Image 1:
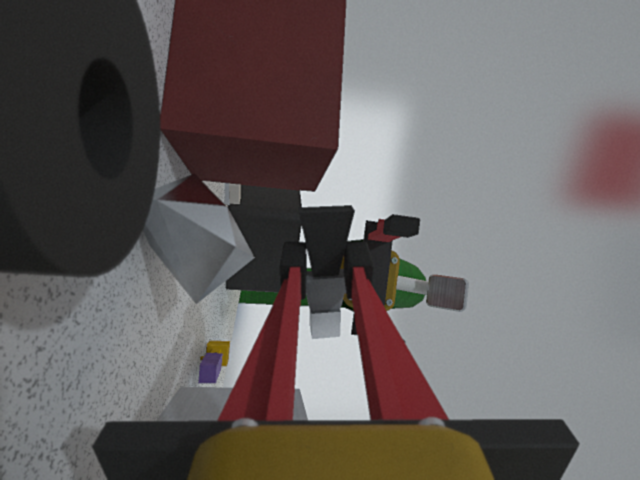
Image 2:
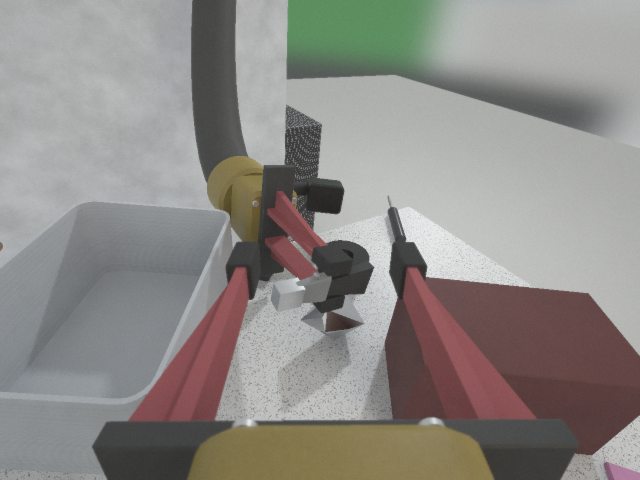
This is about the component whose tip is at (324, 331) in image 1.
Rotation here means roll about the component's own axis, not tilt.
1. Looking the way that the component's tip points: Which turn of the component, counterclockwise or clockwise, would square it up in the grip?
Clockwise
